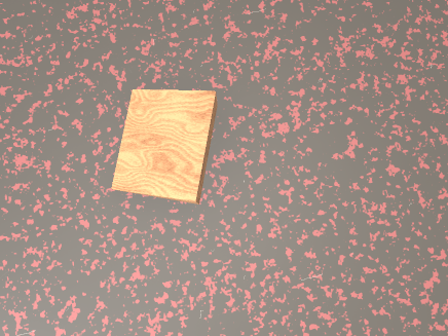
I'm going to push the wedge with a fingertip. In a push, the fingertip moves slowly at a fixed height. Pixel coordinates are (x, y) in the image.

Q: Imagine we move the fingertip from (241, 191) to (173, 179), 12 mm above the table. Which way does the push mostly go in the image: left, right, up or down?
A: left

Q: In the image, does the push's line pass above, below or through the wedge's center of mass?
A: Below it

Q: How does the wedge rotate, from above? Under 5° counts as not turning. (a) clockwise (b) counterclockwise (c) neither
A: a
